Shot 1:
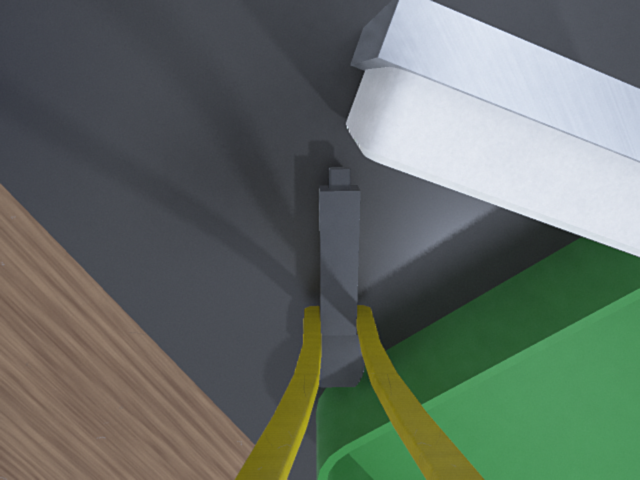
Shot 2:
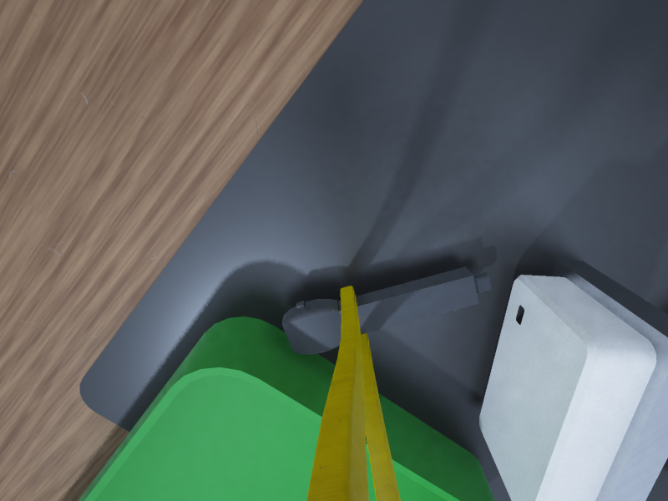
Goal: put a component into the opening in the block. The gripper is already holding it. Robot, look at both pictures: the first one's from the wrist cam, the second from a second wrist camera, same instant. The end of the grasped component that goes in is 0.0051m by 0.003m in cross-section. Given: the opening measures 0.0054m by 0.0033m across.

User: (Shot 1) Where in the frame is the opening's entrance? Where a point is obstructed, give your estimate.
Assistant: (387, 147)
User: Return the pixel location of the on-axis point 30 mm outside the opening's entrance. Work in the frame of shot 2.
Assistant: (414, 308)
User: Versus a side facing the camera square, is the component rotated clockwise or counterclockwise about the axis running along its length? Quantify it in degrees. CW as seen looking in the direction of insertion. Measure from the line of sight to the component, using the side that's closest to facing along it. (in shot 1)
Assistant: Clockwise, 3.9 degrees
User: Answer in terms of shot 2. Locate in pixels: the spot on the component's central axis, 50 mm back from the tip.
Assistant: (324, 324)
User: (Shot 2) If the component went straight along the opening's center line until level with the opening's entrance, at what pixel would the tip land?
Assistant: (518, 282)
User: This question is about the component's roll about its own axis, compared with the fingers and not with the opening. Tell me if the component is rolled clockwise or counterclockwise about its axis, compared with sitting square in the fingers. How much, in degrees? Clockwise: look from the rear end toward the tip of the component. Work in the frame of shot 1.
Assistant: 0.0 degrees
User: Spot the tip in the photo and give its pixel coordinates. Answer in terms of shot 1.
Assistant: (339, 168)
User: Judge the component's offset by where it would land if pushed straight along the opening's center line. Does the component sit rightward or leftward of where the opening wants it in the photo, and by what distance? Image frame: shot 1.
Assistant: Leftward, 8.5 mm
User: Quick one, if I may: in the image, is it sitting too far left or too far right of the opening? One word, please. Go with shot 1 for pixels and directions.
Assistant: left
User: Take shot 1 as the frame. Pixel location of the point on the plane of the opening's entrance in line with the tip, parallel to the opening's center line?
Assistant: (353, 132)
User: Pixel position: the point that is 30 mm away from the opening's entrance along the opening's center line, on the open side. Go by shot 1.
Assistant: (339, 264)
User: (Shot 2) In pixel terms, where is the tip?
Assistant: (488, 280)
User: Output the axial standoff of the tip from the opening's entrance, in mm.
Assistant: 8.6 mm
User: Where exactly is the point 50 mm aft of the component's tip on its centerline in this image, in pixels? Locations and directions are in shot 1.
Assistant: (337, 347)
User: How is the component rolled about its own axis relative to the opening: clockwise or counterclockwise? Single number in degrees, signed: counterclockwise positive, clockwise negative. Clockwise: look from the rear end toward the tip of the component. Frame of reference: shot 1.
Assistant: 0.0
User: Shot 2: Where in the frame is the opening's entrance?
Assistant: (520, 314)
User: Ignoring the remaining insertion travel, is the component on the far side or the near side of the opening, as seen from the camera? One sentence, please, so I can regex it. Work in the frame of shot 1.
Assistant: It is on the far side.
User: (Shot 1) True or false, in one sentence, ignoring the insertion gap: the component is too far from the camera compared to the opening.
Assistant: True, it is too far from the camera.
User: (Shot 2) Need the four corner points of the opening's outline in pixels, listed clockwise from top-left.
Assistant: (519, 303), (525, 309), (520, 326), (515, 319)
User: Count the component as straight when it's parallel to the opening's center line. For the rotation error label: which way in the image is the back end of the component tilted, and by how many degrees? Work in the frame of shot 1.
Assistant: Right, 19.9°
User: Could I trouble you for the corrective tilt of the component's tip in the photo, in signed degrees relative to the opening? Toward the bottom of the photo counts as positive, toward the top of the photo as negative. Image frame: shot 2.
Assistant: +18.5°
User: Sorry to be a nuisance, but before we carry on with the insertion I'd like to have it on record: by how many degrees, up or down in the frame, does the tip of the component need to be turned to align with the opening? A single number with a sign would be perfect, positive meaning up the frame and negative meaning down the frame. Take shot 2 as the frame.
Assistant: -18.5°
